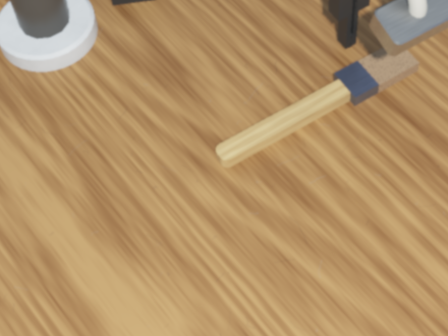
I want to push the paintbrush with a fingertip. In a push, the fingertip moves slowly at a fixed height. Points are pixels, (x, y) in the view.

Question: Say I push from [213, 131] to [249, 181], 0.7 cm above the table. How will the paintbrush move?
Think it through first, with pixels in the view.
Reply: In the view, it goes mostly down.
The center of mass is at [330, 97].
The push's line passes left of the center of mass.
Pushing down, left of the center of mass, turns it counterclockwise.
Answer: It slides, and turns counterclockwise by about 20° (seen from above).
